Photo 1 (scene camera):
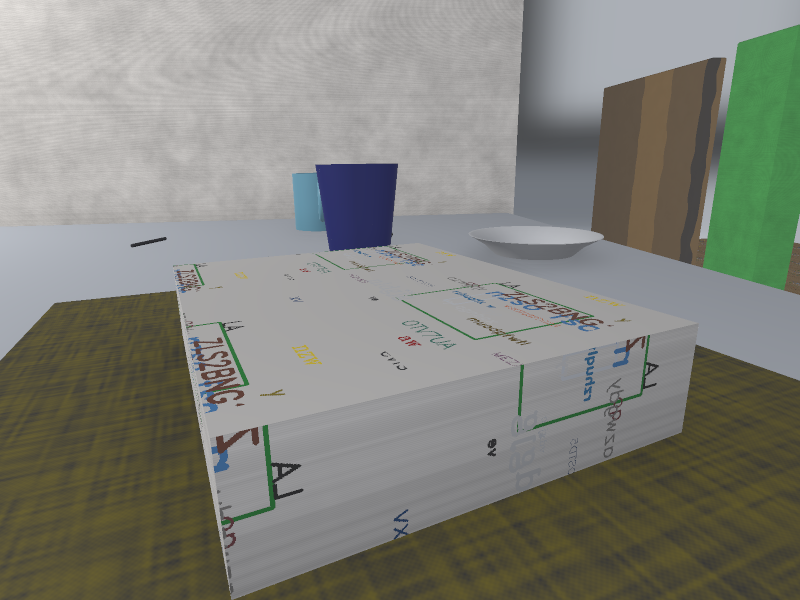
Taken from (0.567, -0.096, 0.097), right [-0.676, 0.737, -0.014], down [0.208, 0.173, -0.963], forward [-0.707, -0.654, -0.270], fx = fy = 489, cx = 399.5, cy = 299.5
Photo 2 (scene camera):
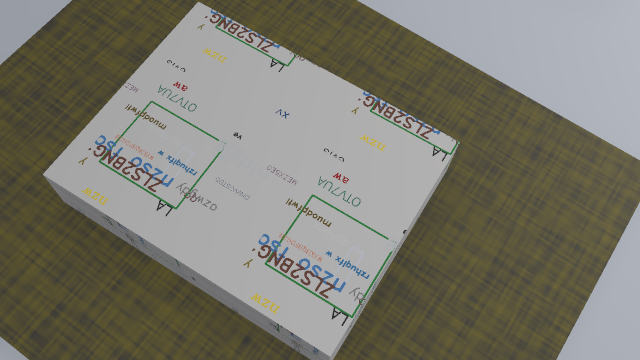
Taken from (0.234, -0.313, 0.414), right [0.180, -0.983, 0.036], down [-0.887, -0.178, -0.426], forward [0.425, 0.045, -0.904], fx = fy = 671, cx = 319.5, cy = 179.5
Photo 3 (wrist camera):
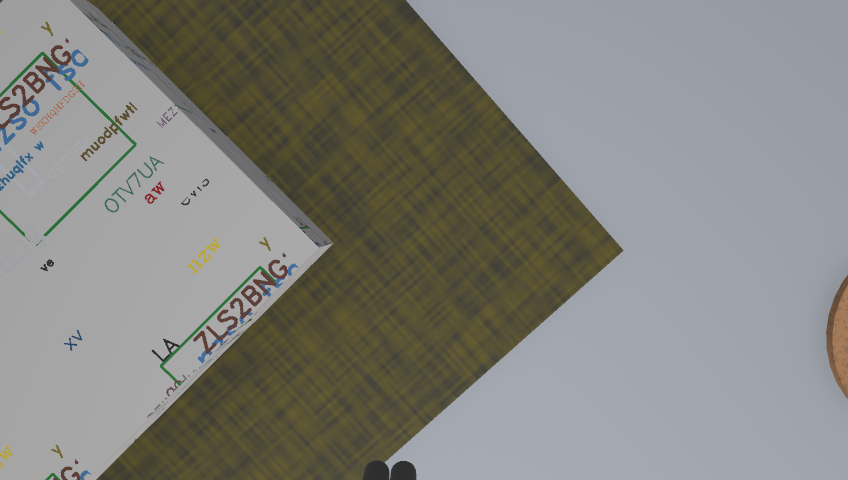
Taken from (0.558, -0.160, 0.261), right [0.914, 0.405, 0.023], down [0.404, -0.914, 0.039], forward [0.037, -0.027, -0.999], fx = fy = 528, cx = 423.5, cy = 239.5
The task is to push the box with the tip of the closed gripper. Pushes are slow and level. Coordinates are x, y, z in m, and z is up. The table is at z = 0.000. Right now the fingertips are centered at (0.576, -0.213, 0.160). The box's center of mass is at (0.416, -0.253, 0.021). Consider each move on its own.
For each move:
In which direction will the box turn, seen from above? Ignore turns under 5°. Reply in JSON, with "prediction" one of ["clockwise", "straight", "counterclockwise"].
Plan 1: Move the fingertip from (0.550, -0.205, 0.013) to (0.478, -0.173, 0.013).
{"prediction": "counterclockwise"}
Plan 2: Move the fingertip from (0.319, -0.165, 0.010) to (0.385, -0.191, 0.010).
{"prediction": "clockwise"}
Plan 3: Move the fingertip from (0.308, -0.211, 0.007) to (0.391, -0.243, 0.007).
{"prediction": "straight"}
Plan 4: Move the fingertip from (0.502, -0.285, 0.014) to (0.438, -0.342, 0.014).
{"prediction": "clockwise"}
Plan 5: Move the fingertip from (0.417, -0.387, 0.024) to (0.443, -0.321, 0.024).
{"prediction": "counterclockwise"}
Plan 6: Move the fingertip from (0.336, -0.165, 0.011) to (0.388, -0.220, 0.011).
{"prediction": "straight"}
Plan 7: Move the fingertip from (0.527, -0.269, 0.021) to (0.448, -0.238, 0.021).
{"prediction": "counterclockwise"}
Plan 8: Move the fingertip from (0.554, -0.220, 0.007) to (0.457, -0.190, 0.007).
{"prediction": "counterclockwise"}
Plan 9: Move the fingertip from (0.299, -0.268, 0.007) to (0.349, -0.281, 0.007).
{"prediction": "counterclockwise"}
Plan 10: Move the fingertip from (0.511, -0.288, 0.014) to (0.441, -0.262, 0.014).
{"prediction": "straight"}
